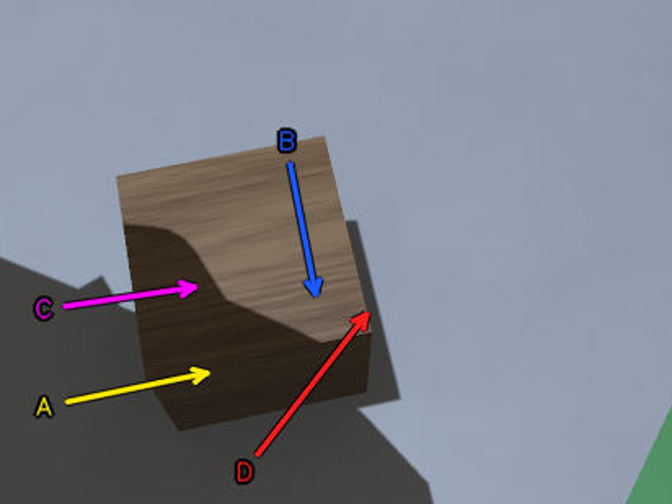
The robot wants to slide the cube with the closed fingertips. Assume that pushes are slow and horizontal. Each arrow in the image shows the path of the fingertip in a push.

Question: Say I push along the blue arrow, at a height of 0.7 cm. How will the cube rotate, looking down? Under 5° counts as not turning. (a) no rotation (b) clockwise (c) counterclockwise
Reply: b
